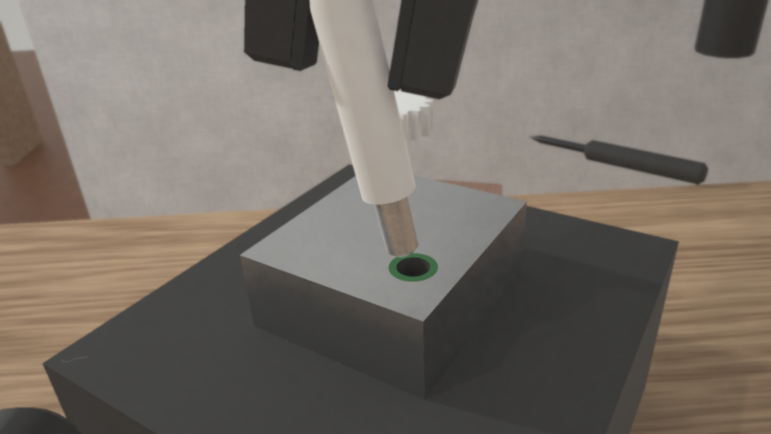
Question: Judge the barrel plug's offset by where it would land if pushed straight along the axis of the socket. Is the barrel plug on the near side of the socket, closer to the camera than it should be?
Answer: Yes
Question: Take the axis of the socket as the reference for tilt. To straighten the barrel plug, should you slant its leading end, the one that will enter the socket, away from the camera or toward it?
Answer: away
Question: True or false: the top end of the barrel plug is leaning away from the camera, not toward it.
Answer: True
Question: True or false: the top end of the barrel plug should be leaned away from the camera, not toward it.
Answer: False
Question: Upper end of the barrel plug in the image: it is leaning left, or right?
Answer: left
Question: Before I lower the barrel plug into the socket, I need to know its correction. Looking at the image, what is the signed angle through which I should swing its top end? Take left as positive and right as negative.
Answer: -10.4°
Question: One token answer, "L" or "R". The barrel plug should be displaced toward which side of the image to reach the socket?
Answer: R
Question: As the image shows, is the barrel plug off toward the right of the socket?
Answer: No
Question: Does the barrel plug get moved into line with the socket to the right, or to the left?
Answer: right
